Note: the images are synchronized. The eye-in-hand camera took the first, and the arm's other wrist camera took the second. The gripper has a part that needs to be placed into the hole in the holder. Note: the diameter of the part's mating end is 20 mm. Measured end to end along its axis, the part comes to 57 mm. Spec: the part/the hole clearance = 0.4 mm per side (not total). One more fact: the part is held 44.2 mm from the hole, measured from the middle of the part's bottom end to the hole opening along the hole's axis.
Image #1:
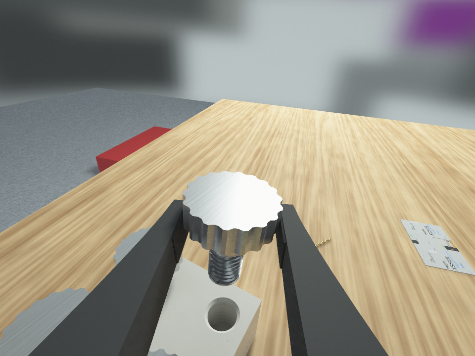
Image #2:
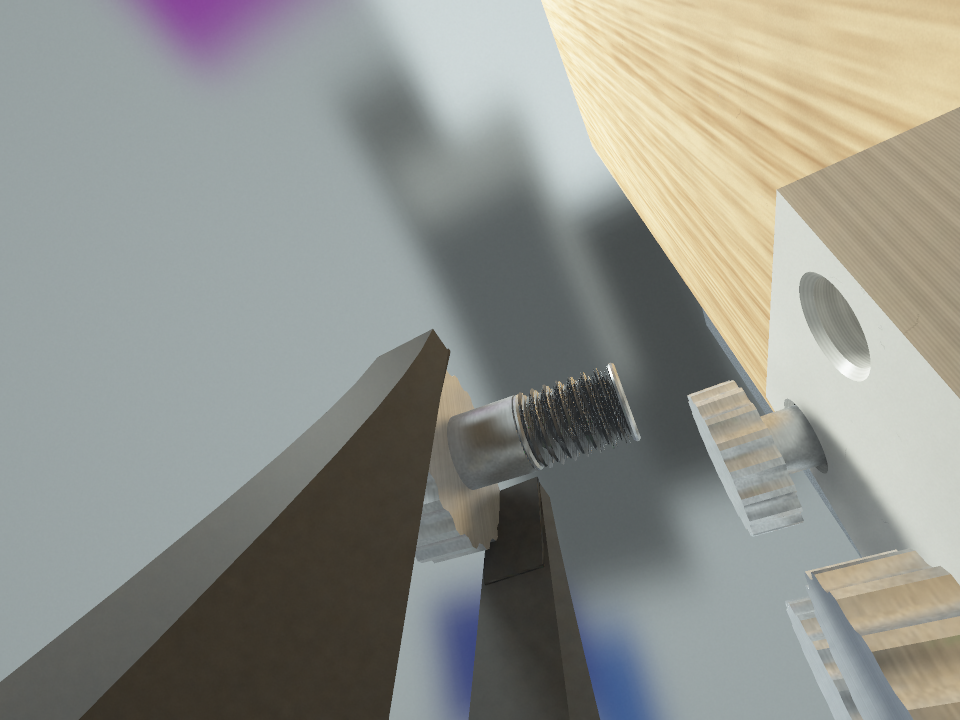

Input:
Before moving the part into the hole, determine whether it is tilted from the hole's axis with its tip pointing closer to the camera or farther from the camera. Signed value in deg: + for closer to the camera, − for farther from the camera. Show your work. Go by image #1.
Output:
Tip at (224, 272)
50 mm back along its center line: (232, 206)
If it were straight, that would be at (226, 206)
The difference has a component of 0.2 px closer to the camera
At about 1.24 px/mm, that's 0.2 / 1.24 = 0.2 mm
Its back end leans asin(0.2 / 50) = 0° that way
Answer: 0
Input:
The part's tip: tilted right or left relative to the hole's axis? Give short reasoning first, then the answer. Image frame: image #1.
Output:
Tip at (224, 272)
50 mm back along its center line: (232, 206)
If it were straight, that would be at (226, 206)
The difference has a component of 5.6 px right
At about 2.02 px/mm, that's 5.6 / 2.02 = 2.8 mm
Its back end leans asin(2.8 / 50) = 3° that way, so its tip points left
Answer: Left
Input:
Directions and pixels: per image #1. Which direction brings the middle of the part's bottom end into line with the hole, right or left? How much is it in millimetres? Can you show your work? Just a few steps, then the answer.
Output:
Tip at (224, 272), hole at (222, 314)
Gap along the axis ≈ 44.2 mm
Pushed straight in, it lands at (222, 313)
Its miss has a component of 0.1 px right
Scale that way ≈ 1.43 px/mm
Offset = 0.1 / 1.43 = 0.1 mm
Answer: Left, 0.1 mm
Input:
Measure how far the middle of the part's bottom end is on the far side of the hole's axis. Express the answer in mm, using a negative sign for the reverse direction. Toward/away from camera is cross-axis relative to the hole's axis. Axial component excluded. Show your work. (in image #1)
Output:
Image #1: tip at (224, 272), hole at (222, 314)
Image #2: tip at (627, 400), hole at (831, 326)
Let g be the gap along the axis, d the offset away from image #1's camera, and s the offset to the right in image #1
s ≈ 0.1 mm
In image #1 it looks 21.8 mm out along the axis: 0.49 g + 0.87 d = 21.8
In image #2 it looks 41.8 mm out along the axis: 0.95 g + 0.27 d - 0.18 s = 41.8
Solving: g = 43.9 mm, d = 0.3 mm
Answer: +0.3
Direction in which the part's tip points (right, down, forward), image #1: [-0.12, 0.85, 0.51]
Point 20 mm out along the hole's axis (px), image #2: (733, 362)
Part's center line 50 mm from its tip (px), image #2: (438, 460)
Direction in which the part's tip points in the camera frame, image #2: [0.91, -0.33, -0.25]
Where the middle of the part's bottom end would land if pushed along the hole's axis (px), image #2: (830, 325)
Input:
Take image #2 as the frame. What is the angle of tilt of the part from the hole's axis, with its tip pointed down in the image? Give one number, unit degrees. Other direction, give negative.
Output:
+3
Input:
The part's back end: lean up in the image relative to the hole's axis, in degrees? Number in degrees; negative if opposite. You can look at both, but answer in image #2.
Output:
+3
